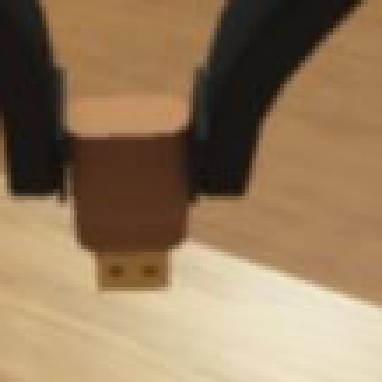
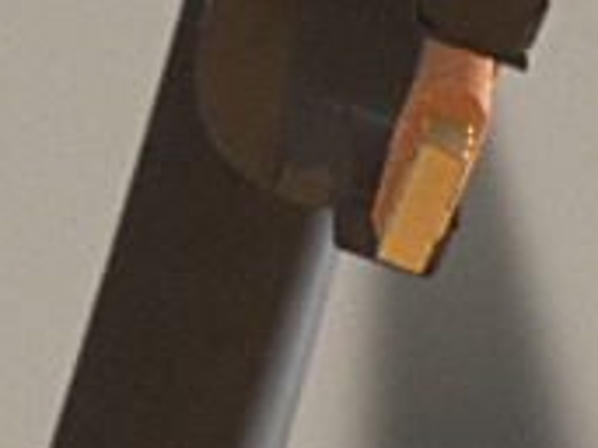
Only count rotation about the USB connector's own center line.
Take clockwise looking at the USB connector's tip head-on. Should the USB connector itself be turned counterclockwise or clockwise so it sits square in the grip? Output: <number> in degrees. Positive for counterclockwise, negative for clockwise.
0
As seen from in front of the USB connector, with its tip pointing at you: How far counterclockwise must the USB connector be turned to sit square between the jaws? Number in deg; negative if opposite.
0
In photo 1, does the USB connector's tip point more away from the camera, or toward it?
Away
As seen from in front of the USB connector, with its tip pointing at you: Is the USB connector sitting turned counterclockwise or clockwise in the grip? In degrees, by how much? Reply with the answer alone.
0 degrees
